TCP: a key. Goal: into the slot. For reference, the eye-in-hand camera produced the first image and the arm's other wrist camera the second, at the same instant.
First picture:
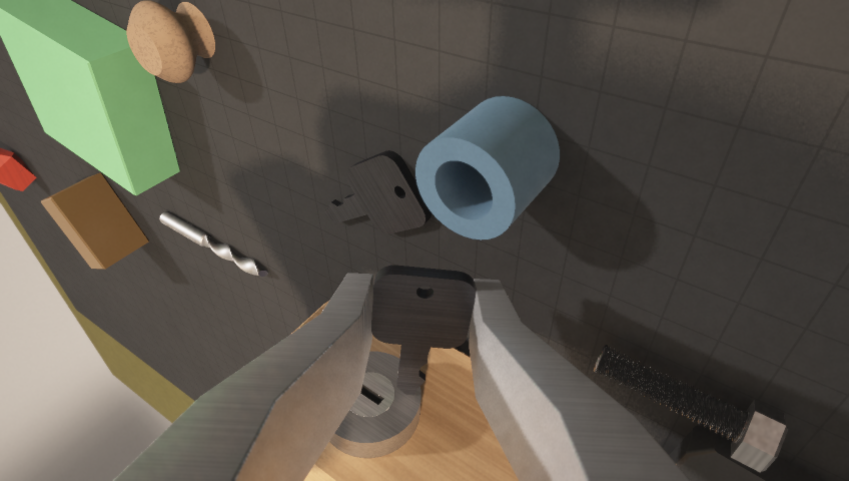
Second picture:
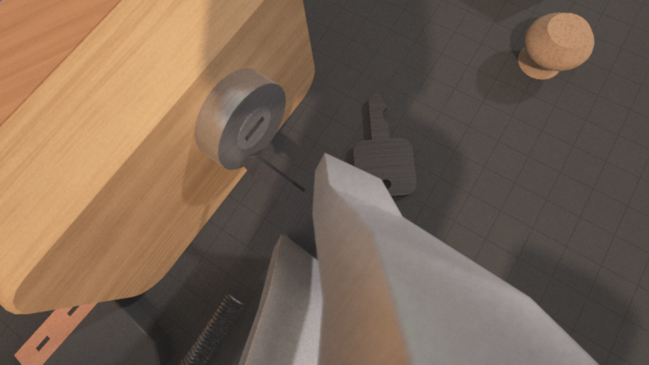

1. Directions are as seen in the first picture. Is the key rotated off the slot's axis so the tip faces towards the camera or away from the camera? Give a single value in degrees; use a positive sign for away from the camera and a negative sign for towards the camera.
-3.8

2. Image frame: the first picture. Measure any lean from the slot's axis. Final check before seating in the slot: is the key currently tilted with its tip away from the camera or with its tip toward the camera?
It is tilted with its tip 3.8° toward the camera.
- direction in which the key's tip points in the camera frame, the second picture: [-0.80, -0.59, 0.11]

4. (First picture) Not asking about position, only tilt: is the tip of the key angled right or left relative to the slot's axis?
left
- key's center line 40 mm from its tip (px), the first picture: (425, 286)
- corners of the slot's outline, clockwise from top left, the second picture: (262, 115), (264, 119), (247, 141), (244, 138)

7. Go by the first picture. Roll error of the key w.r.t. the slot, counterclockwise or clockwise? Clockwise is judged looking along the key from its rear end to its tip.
counterclockwise
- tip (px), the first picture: (410, 391)

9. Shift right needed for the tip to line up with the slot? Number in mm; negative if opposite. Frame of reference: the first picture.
-11.2

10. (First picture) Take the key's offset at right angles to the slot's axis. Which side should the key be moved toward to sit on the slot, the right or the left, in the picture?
left
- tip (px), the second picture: (244, 160)
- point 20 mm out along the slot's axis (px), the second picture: (310, 166)
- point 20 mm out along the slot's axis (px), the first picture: (366, 350)
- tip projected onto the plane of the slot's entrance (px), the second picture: (243, 160)
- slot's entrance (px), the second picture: (254, 128)
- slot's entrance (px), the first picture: (369, 393)
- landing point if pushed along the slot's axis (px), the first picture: (410, 392)
